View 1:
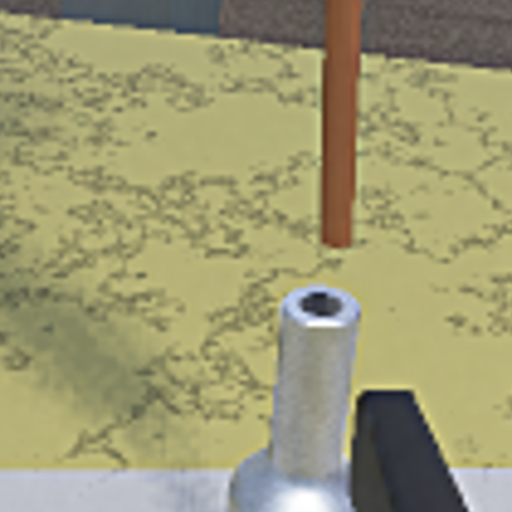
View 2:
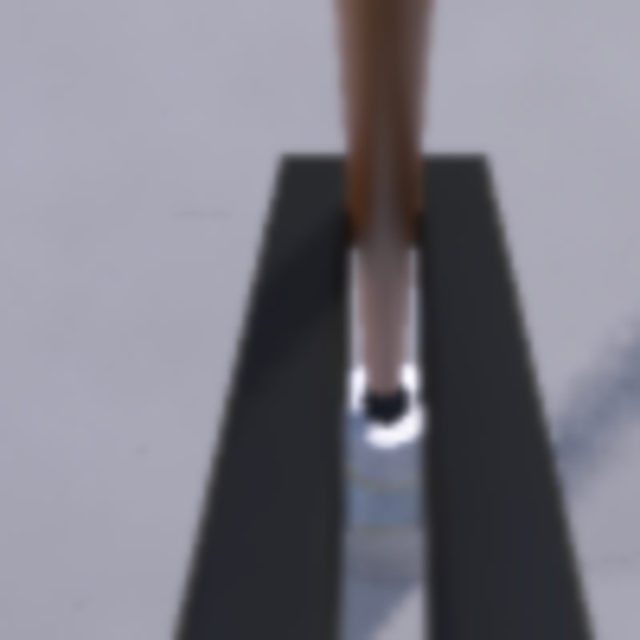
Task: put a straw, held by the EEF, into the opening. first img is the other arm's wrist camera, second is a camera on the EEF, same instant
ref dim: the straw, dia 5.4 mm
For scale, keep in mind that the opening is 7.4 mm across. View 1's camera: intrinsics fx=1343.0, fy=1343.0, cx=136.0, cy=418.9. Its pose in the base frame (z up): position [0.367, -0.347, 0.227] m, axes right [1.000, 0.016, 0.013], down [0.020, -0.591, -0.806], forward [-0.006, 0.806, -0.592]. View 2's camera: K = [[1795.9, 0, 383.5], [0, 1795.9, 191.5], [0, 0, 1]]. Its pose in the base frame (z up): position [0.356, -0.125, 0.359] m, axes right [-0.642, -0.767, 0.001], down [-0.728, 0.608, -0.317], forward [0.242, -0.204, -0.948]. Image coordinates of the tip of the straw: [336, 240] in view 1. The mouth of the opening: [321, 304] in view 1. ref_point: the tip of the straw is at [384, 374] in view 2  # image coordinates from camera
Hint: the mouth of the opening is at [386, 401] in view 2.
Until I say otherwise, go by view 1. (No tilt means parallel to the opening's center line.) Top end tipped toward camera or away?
away
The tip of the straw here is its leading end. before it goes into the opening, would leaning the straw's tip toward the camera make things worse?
yes
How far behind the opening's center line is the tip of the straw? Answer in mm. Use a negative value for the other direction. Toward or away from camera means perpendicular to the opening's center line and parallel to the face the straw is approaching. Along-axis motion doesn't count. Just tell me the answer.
-0.3
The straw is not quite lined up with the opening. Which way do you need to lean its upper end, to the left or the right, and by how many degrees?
To the right, 4°
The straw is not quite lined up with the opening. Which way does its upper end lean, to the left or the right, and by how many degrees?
To the left, 4°
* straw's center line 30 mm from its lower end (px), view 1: [341, 53]
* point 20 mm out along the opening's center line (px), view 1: [333, 193]
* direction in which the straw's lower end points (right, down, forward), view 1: [0.05, 0.84, 0.54]
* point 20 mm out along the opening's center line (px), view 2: [386, 369]
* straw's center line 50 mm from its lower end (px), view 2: [384, 311]
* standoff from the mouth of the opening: 12.1 mm
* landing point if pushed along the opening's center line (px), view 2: [383, 393]
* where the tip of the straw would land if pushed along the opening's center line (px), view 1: [328, 306]
